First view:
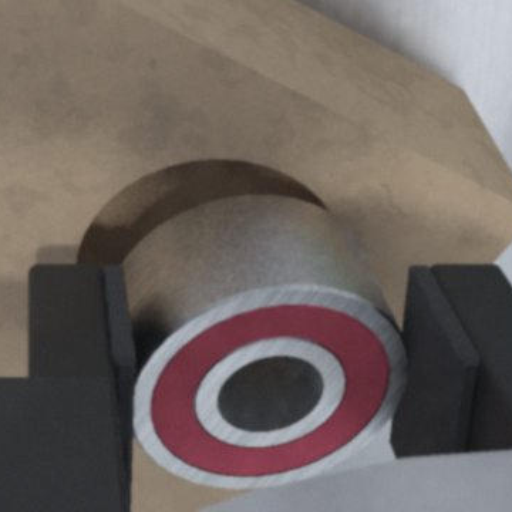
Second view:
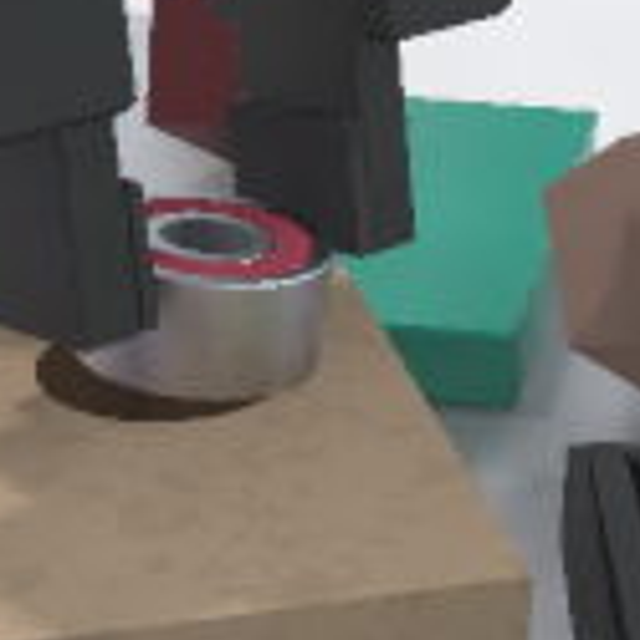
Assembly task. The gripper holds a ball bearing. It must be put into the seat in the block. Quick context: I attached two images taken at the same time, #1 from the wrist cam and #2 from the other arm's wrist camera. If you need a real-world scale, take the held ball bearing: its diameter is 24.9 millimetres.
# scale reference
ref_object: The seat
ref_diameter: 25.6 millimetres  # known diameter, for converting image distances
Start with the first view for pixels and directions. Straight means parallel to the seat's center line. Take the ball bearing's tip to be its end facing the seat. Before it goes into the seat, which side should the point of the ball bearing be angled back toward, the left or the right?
It should be angled back toward the right.
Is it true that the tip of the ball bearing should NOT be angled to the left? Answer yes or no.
yes
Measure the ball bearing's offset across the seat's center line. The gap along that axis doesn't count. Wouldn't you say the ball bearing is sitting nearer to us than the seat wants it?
No
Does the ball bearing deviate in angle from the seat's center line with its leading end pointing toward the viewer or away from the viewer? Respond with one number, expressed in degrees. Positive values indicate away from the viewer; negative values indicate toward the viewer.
-5
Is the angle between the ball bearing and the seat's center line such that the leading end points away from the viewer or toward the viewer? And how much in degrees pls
Toward, 5 deg
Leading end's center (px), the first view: (237, 297)
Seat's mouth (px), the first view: (209, 271)
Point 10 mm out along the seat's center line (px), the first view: (223, 344)
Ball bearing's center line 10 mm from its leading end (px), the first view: (264, 378)
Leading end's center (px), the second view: (196, 346)
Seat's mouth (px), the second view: (166, 364)
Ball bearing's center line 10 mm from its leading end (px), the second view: (205, 253)
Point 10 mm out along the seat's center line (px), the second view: (162, 272)
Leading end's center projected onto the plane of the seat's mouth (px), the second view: (196, 362)
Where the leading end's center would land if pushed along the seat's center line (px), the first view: (234, 285)
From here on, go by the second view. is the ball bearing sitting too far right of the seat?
yes
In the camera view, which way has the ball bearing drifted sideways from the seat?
To the right
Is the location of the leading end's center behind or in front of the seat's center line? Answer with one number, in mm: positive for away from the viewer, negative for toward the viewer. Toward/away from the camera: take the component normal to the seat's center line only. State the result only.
0.2
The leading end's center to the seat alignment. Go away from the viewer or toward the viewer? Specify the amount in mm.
Toward, 0.2 mm
